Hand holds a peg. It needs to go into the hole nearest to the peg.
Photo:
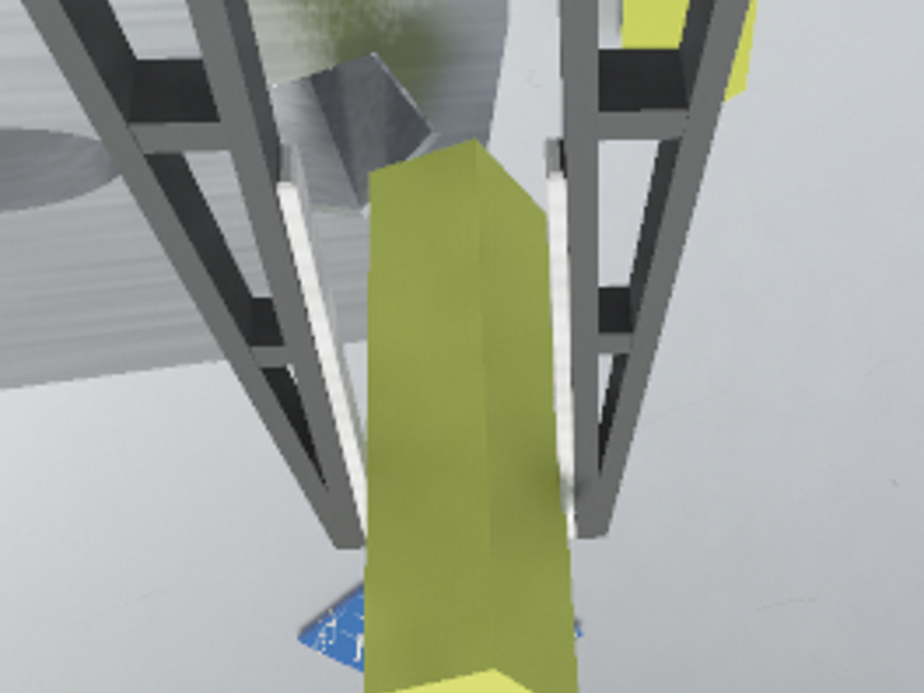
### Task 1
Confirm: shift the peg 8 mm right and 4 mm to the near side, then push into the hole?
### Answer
Not yet. That move goes the wrong way. Swing the peg's back end 15° right and 10° to the far side, pivoting on its leading end. Roll it 11° clockwise, as seen from its back end. Move the peg 8 mm left and 4 mm to the near side. Then push it straight in.

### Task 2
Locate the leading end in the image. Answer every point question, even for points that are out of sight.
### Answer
(454, 217)

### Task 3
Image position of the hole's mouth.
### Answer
(337, 143)

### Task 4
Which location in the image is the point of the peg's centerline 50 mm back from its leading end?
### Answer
(464, 636)

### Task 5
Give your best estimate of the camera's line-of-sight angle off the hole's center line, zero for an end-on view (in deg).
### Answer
45°

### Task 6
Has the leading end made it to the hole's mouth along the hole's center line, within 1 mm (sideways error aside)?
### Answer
No

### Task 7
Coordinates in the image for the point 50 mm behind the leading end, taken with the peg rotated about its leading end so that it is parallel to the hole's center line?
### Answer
(629, 641)

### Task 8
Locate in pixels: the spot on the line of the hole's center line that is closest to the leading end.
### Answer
(367, 221)

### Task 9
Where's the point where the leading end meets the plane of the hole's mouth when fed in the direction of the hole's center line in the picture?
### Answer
(423, 142)

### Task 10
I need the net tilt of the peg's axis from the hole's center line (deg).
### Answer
18°
